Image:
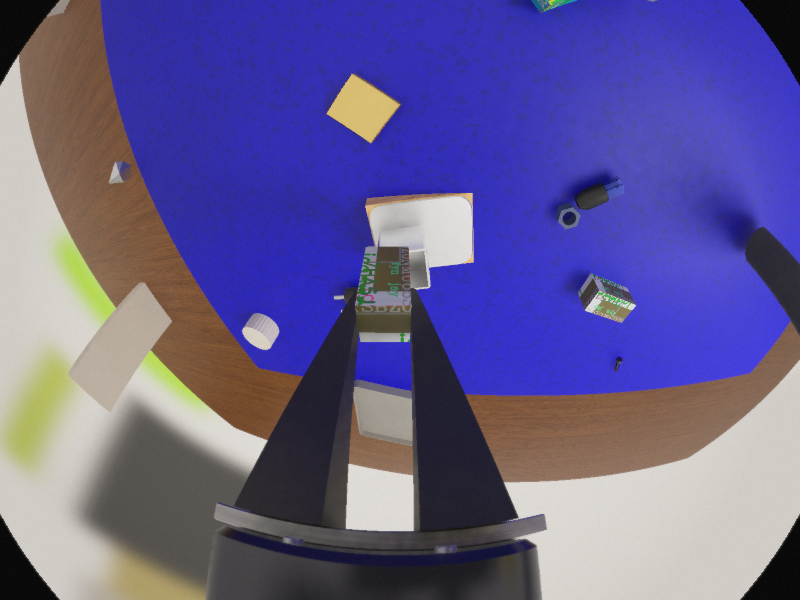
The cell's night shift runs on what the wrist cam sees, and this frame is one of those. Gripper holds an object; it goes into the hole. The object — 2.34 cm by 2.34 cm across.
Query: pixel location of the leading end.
(387, 264)
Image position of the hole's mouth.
(404, 272)
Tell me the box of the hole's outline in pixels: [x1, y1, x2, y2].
[378, 250, 428, 291]
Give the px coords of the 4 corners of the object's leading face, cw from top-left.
(365, 246), (408, 246), (407, 280), (368, 280)
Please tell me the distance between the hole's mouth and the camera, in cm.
19.0 cm
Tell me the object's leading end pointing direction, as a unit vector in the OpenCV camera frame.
[0.00, -0.66, 0.75]
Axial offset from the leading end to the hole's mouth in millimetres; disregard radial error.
21 mm
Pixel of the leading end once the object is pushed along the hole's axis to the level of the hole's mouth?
(388, 245)
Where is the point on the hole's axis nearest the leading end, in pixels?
(404, 291)
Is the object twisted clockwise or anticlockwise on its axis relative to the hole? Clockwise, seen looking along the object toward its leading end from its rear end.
clockwise
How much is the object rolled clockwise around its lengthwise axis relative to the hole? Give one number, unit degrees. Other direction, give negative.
9
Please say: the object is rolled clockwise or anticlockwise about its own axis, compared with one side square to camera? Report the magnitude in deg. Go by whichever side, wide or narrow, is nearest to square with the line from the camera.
4 deg anticlockwise
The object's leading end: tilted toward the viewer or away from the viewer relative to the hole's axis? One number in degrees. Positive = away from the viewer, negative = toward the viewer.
0
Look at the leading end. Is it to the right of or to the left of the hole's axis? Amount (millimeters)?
10 mm left
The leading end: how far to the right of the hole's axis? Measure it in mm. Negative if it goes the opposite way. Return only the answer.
-10
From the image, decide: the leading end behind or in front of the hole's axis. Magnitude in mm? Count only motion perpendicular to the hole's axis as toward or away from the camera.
20 mm in front
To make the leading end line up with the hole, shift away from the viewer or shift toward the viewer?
away
